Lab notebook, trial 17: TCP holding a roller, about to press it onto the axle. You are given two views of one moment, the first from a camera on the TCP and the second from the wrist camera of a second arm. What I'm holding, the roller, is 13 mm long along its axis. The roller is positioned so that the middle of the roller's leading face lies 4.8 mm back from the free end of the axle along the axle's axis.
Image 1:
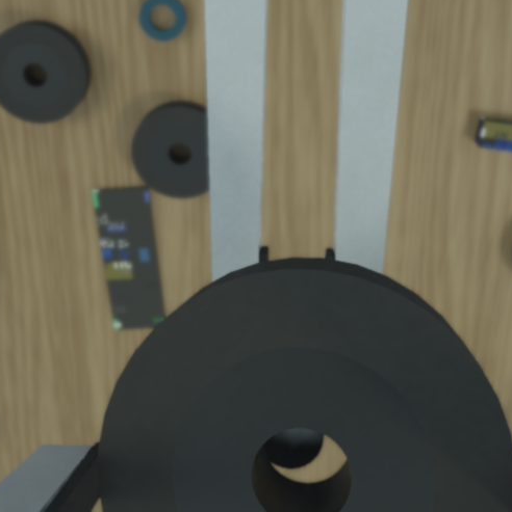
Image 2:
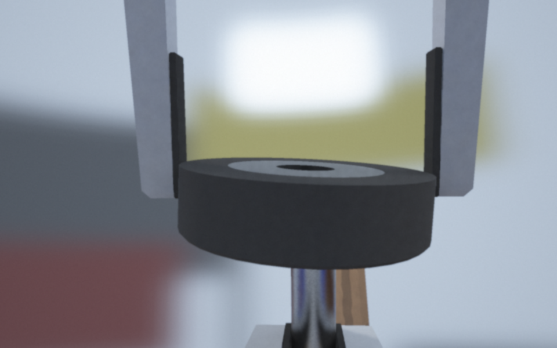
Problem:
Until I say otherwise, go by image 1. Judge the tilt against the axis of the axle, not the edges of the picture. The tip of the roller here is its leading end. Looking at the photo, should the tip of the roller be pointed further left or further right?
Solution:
It should be pointed further left.

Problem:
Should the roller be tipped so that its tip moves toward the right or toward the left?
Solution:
Its tip should move toward the left.

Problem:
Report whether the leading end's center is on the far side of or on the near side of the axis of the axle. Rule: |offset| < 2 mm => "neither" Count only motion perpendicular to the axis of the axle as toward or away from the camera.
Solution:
neither

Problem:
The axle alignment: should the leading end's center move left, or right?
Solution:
left

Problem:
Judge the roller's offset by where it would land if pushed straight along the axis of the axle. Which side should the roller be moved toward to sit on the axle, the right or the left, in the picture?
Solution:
left
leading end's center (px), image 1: [306, 439]
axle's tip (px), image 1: [290, 436]
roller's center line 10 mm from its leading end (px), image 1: [302, 467]
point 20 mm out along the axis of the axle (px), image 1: [287, 495]
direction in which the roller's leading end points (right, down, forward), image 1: [0.11, -0.03, 0.99]
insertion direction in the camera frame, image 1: [0.06, -0.03, 1.00]
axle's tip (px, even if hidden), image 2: [313, 249]
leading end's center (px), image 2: [302, 229]
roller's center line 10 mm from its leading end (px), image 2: [304, 183]
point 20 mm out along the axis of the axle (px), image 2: [312, 158]
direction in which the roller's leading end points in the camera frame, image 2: [-0.04, 0.99, 0.10]
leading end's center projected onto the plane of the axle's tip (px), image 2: [302, 251]
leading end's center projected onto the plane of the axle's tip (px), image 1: [306, 427]

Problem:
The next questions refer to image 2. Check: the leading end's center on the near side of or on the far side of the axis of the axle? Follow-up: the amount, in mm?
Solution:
near side, 1.5 mm

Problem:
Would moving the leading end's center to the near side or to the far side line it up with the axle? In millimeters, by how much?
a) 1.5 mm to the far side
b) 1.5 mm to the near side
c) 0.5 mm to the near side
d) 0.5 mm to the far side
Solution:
a
